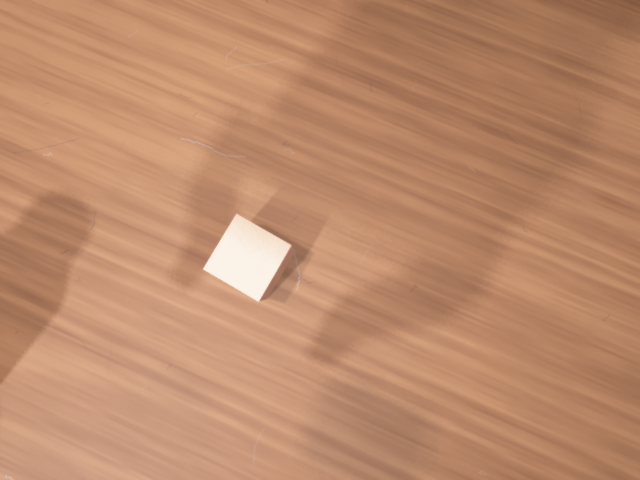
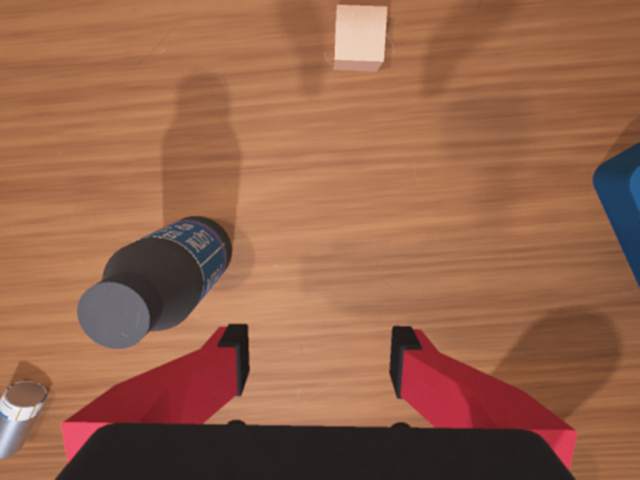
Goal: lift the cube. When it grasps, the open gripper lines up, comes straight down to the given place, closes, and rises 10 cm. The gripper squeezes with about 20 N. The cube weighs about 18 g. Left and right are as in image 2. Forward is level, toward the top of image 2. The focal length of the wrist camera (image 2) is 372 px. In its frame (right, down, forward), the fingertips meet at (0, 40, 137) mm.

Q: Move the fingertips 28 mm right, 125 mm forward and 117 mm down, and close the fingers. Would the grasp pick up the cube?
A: Yes

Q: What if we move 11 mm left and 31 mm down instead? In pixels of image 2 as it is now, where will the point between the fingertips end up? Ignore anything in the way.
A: (294, 313)

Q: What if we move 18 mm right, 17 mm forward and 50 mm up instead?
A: (398, 397)

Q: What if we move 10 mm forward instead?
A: (319, 323)

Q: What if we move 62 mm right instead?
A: (488, 349)

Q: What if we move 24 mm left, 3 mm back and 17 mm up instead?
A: (245, 385)

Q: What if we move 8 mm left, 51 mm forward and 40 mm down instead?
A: (302, 198)

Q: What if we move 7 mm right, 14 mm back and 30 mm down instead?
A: (335, 342)
